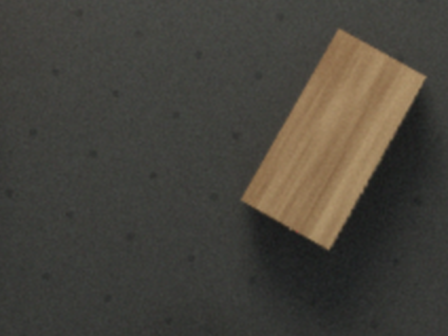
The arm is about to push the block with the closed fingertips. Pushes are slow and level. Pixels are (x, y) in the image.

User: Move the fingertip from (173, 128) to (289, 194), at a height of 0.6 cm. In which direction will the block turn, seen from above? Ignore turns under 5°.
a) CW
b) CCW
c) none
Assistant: b

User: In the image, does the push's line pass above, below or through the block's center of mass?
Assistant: Below it

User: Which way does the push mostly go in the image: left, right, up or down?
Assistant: right
